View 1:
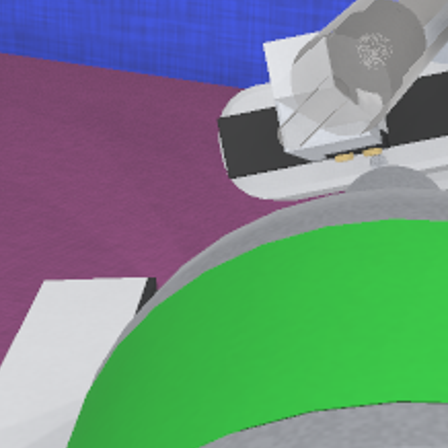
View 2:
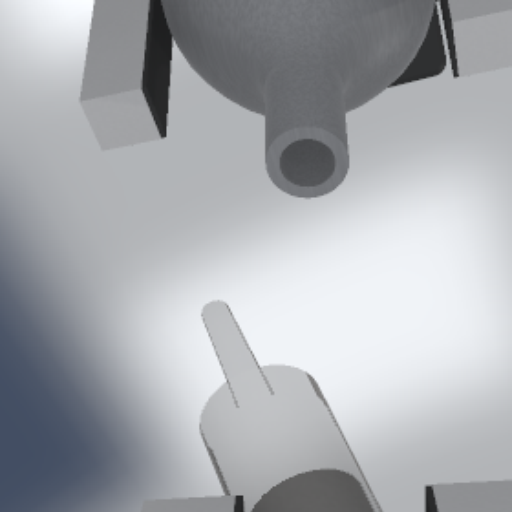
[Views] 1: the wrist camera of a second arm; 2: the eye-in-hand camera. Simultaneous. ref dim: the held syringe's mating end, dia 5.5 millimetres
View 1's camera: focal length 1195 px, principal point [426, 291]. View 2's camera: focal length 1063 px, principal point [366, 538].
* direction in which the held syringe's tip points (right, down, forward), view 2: [-0.36, -0.75, 0.56]
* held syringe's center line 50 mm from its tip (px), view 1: [388, 37]
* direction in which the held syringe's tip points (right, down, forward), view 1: [-0.27, 0.48, -0.84]
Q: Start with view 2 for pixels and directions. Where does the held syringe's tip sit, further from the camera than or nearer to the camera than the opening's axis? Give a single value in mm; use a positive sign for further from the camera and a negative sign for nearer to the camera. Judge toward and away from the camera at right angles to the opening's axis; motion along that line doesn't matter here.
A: 2.4
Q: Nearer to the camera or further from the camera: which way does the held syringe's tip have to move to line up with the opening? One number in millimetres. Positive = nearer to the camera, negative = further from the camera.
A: 2.4
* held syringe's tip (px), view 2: [215, 312]
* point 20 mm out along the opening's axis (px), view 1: [391, 156]
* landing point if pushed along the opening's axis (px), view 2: [218, 173]
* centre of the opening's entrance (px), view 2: [307, 163]
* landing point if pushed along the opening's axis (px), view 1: [275, 231]
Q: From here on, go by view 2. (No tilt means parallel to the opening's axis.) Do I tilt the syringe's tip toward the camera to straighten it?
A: Yes.
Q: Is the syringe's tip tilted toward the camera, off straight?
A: No.
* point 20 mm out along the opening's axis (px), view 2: [311, 243]
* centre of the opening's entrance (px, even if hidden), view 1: [393, 216]
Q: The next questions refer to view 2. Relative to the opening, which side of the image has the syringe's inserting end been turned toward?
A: Left
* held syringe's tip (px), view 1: [290, 136]
